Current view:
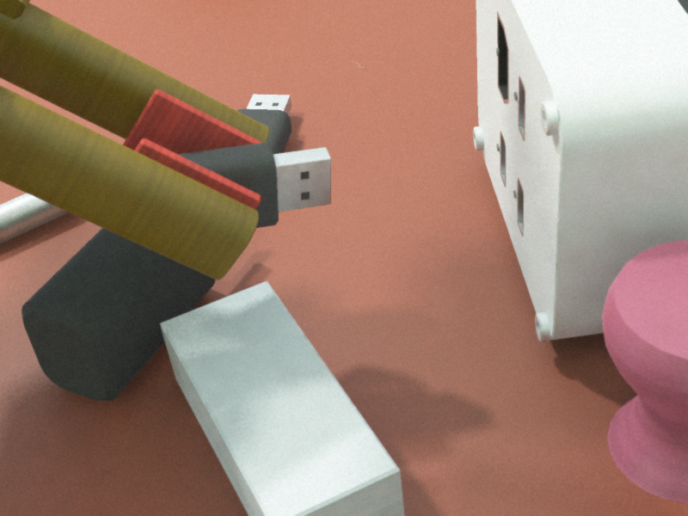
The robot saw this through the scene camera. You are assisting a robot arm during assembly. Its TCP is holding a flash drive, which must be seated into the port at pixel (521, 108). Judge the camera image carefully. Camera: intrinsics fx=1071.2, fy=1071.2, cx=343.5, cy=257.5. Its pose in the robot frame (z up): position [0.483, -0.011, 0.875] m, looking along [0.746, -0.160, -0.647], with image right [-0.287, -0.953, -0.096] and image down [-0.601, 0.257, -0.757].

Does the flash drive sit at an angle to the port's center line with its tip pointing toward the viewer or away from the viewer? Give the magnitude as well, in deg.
11° away
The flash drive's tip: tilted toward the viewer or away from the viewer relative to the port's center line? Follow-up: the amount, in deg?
11° away
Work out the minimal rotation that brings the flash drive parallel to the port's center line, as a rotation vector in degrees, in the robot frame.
[-6, 1, -9]
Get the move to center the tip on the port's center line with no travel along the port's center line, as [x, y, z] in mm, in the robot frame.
[12.2, -2.5, 2.1]
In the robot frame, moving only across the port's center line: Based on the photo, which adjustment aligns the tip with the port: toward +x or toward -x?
+x
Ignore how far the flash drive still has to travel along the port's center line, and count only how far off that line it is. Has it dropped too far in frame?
Yes
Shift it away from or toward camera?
Away
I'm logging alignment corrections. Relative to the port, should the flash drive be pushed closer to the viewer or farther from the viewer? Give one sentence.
It should be pushed farther from the viewer.
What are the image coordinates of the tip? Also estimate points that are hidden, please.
[328, 175]
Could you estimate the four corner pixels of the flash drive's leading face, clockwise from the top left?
[326, 146], [331, 158], [331, 204], [326, 192]
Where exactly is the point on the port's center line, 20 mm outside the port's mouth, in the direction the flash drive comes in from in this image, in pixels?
[431, 120]
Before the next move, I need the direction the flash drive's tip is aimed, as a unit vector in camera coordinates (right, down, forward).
[0.97, -0.15, 0.20]
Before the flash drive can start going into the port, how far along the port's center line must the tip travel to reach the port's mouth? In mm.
44 mm
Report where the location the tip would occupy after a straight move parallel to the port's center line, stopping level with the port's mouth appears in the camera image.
[534, 148]
